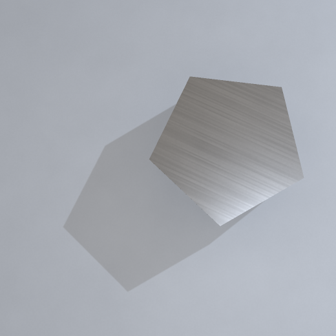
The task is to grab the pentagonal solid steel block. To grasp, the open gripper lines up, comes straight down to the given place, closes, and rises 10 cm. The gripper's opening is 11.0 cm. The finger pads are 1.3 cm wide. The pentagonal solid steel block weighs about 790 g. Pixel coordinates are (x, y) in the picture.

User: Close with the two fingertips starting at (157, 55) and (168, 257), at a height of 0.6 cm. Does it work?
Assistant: No.
